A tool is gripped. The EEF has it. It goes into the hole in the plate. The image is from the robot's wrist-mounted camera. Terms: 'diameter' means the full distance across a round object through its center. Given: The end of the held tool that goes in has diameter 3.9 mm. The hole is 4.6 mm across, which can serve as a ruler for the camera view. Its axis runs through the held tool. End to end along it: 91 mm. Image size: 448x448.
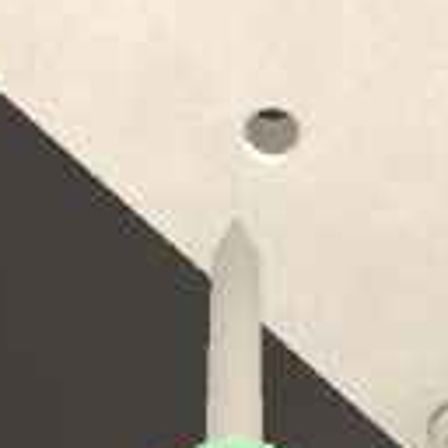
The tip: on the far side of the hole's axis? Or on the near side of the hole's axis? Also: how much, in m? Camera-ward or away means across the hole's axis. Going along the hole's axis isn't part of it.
0.000 m
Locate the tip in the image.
(236, 221)
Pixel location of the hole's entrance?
(271, 135)
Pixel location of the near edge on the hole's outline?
(272, 111)
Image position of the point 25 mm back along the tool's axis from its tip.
(234, 415)
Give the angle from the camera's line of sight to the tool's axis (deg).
32 deg
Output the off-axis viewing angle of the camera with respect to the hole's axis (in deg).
29 deg
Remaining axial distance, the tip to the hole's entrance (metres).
0.014 m
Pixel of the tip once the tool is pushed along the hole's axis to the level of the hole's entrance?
(241, 137)
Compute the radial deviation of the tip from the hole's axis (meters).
0.003 m
